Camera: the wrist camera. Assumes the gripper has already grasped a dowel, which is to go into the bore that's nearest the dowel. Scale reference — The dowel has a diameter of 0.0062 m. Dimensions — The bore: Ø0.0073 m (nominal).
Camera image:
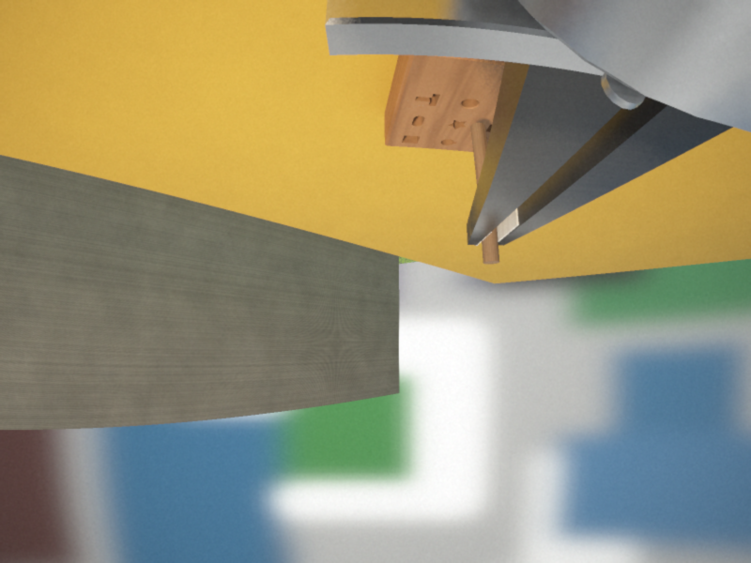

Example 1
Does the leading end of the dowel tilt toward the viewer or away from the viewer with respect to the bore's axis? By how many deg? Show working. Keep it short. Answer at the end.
Leading end at (477, 126)
50 mm back along its center line: (490, 244)
If it were straight, that would be at (487, 244)
The difference has a component of 0.0 px toward the viewer
At about 0.59 px/mm, that's 0.0 / 0.59 = 0.0 mm
Its tail end leans asin(0.0 / 50) = 0° that way
=> 0 degrees
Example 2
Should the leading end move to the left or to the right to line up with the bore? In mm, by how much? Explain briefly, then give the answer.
Leading end at (477, 126), bore at (469, 104)
Gap along the axis ≈ 10.1 mm
Pushed straight in, it lands at (475, 105)
Its miss has a component of 5.5 px to the right
Scale that way ≈ 2.38 px/mm
Offset = 5.5 / 2.38 = 2.3 mm
=> 2.3 mm left
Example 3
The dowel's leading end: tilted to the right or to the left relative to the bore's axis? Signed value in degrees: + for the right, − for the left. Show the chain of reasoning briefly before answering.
Leading end at (477, 126)
50 mm back along its center line: (490, 244)
If it were straight, that would be at (487, 244)
The difference has a component of 2.9 px to the right
At about 2.65 px/mm, that's 2.9 / 2.65 = 1.1 mm
Its tail end leans asin(1.1 / 50) = 1° that way, so its leading end points to the left
=> -1
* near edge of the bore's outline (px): (469, 99)
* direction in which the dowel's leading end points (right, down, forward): [-0.02, -0.99, 0.15]
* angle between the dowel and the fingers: 90 degrees
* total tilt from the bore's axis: 1 degree
